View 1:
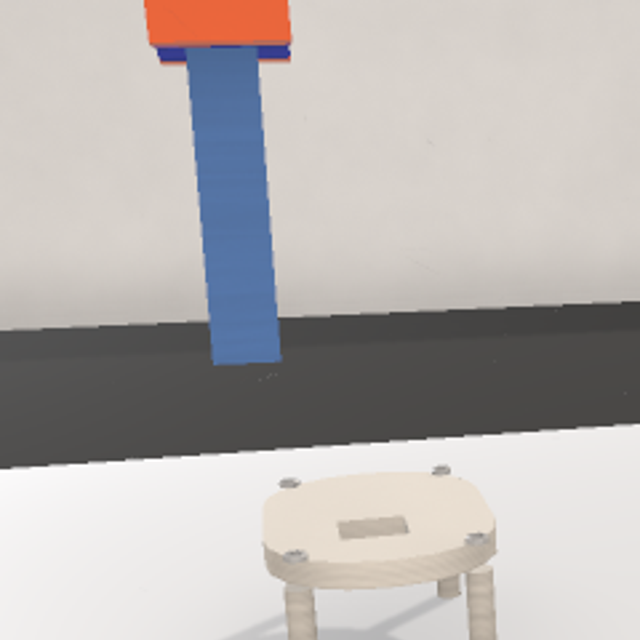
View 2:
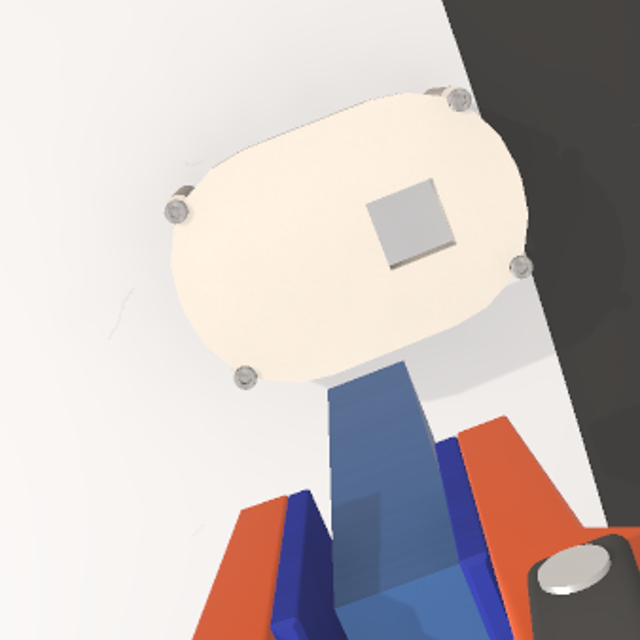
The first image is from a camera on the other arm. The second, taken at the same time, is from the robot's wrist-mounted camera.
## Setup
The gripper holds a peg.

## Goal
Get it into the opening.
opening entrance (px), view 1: [373, 527]
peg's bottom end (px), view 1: [247, 359]
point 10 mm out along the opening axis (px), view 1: [368, 475]
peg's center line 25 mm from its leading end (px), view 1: [236, 223]
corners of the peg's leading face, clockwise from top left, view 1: [215, 357], [280, 354], [281, 361], [213, 364]
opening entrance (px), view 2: [411, 224]
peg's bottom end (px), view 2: [380, 410]
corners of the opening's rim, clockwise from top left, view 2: [365, 204], [432, 177], [457, 244], [391, 270]
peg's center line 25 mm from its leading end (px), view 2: [391, 467]
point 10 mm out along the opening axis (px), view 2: [420, 231]
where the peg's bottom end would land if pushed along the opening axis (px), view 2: [361, 362]
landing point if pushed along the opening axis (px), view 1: [263, 513]

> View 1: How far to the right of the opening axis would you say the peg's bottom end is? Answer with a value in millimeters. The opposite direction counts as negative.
-19.9

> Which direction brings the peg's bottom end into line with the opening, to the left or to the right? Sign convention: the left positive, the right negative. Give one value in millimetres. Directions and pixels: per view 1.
-19.9

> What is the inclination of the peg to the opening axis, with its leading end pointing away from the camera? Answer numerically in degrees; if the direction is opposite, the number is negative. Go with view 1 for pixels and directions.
-3

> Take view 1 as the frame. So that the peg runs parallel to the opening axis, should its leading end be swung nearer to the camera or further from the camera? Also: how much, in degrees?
3° further

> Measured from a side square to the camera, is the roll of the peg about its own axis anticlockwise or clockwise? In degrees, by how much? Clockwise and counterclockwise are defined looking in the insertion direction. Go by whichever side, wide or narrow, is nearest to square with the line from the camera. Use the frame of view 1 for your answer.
1° clockwise

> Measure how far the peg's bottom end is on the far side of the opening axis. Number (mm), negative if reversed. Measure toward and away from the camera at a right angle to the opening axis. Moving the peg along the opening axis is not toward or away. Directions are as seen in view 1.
+16.7

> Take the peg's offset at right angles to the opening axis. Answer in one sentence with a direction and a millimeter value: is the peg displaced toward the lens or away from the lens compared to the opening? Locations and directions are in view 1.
It is displaced 16.7 mm away from the lens.

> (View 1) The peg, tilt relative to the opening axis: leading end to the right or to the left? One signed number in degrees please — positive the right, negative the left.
-1
